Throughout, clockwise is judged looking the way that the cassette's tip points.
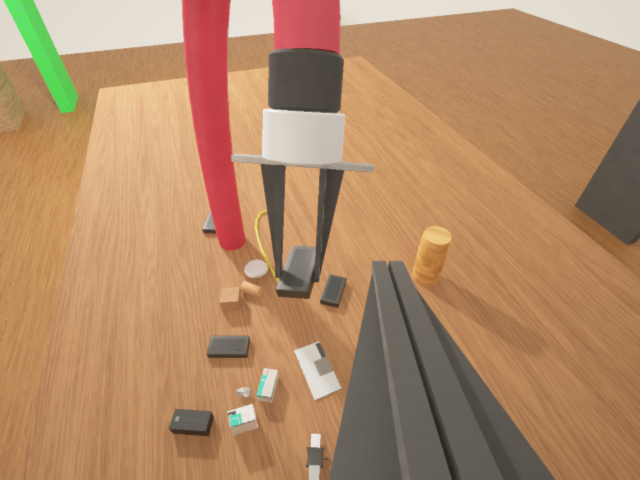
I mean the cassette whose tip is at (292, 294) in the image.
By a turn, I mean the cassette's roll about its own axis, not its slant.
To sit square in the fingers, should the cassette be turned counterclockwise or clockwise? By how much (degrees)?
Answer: counterclockwise, 9°
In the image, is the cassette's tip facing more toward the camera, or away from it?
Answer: toward
